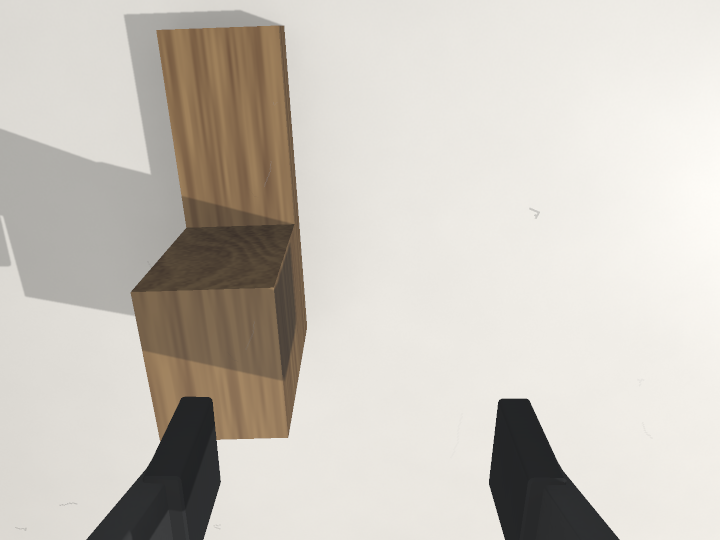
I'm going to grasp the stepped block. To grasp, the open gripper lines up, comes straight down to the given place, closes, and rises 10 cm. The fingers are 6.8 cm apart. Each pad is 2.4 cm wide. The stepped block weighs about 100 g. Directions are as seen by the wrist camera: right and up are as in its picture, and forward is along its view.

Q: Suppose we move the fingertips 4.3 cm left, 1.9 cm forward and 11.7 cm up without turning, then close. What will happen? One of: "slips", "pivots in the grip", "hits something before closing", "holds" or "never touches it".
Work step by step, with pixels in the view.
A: Open fingertips: (81, 1) and (325, 3)
Their height above the table: 3.3 cm
Way in: clear.
Between the pads: nothing. They close 1.8 cm short of it.
Answer: never touches it
